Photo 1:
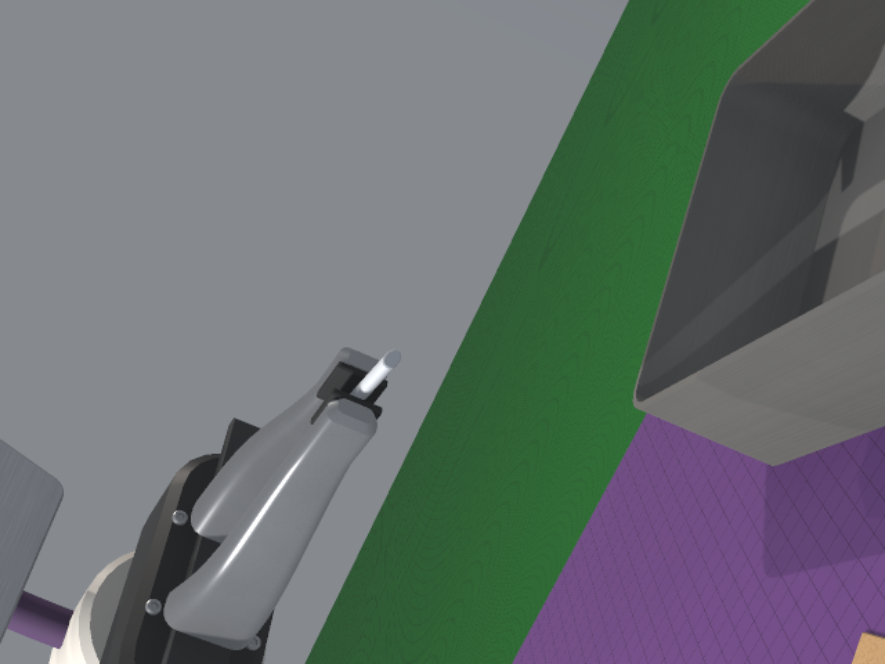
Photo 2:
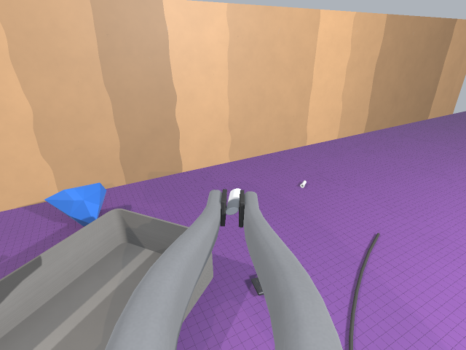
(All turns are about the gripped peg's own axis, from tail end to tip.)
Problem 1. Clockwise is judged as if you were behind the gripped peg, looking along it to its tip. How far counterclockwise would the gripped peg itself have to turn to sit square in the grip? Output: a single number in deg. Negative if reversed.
-24
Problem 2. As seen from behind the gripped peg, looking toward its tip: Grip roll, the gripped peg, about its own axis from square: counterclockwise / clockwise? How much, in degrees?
24° counterclockwise
